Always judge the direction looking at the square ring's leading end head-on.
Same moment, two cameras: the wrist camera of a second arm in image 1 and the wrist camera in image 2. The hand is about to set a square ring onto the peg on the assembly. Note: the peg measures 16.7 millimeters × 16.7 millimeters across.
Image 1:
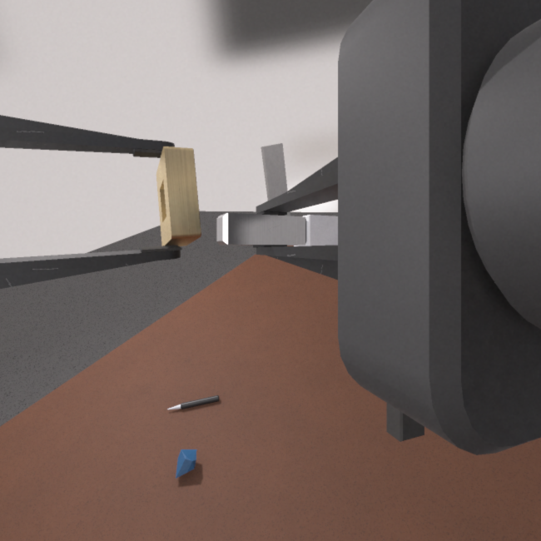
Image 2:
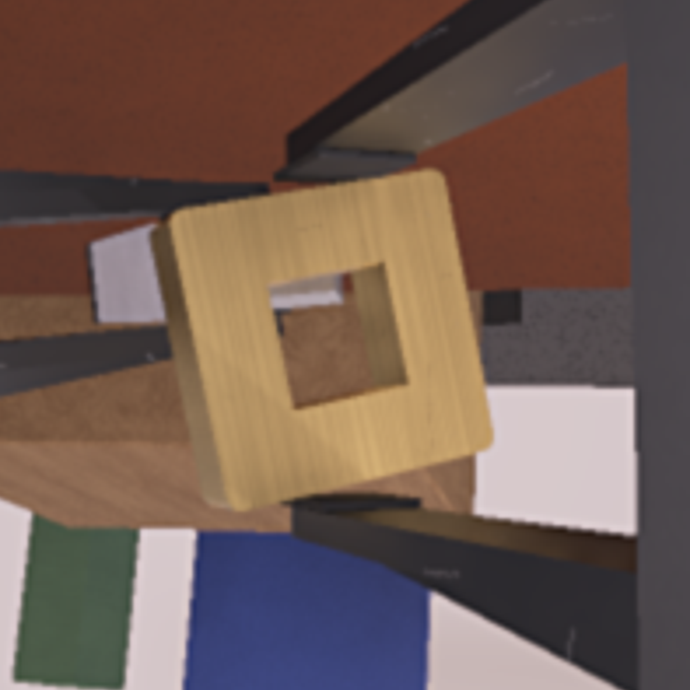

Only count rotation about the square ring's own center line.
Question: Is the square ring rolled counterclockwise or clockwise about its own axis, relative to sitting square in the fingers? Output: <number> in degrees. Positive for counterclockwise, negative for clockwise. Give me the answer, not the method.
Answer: -11
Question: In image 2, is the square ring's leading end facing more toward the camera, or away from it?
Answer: away
